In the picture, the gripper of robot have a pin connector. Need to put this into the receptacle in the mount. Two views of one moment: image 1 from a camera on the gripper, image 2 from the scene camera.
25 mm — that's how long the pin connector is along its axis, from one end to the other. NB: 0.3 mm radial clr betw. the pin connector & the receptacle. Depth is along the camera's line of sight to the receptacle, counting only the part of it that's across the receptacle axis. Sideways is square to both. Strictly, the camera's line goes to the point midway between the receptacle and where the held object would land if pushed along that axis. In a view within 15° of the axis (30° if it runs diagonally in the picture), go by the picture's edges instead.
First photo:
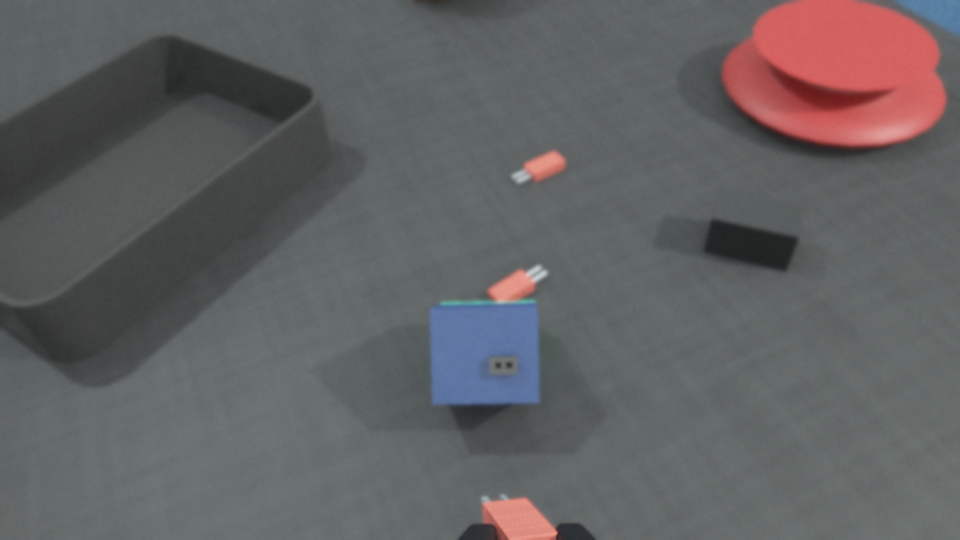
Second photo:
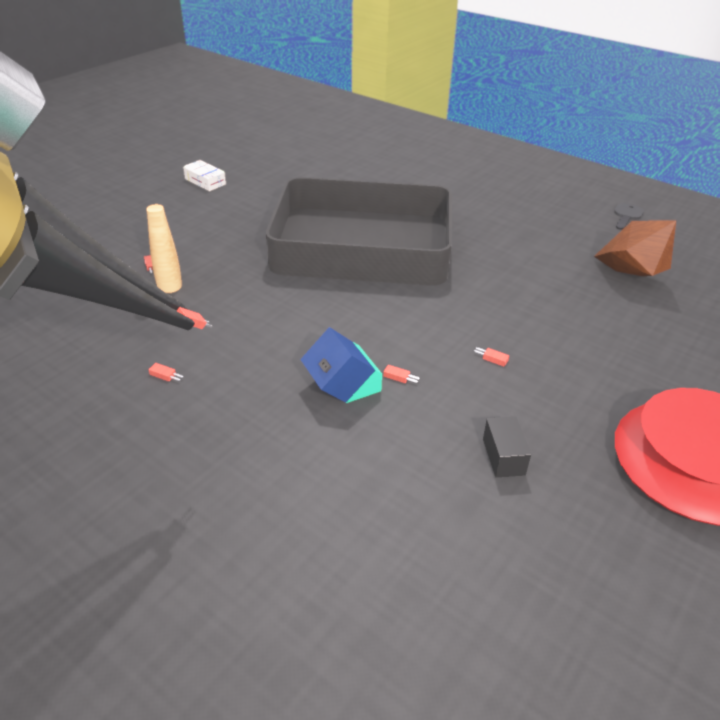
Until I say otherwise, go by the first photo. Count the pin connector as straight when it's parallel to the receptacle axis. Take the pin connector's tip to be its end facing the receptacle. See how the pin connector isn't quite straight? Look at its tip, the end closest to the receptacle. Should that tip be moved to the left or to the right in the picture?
Right
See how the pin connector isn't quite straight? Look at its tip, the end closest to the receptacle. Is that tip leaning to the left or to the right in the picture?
Left
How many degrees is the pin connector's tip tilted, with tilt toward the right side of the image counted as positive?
-17°
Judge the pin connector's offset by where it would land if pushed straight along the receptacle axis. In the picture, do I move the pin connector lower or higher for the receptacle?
Move it higher in the picture.
